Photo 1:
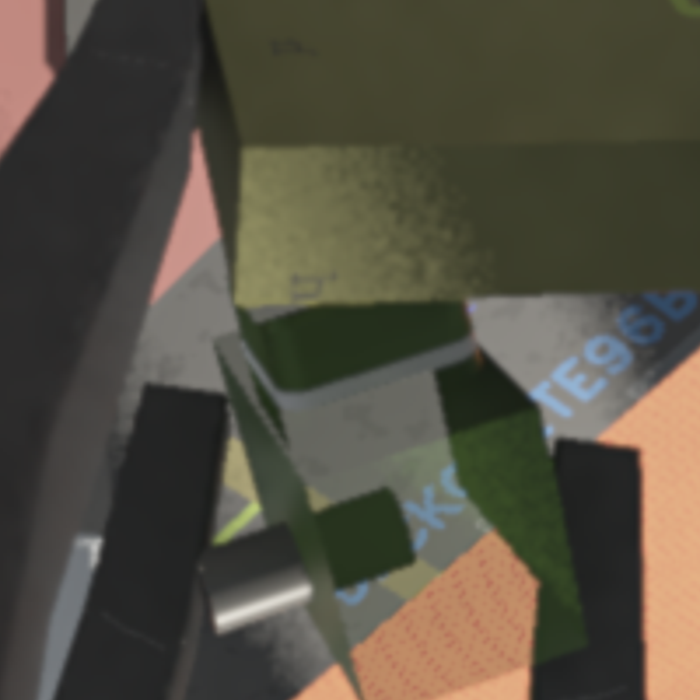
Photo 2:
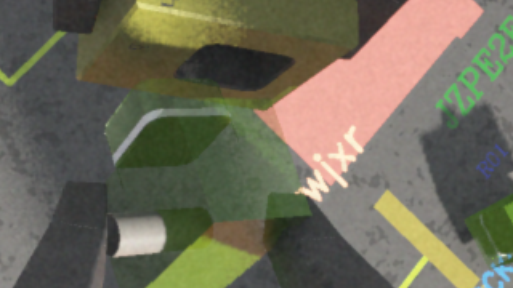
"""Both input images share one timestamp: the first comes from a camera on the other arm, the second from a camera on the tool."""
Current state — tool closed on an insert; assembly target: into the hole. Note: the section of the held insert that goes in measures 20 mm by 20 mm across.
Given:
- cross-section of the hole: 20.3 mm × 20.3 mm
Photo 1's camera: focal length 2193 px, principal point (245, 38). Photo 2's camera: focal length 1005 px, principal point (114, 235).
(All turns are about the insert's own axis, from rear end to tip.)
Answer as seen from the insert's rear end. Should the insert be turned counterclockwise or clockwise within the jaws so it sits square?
Counterclockwise
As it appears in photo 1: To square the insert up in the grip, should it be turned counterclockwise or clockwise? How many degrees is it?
22 deg clockwise
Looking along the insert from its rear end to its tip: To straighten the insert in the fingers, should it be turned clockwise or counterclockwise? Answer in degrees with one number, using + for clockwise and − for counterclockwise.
-22
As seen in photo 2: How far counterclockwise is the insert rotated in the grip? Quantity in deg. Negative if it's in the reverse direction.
-22
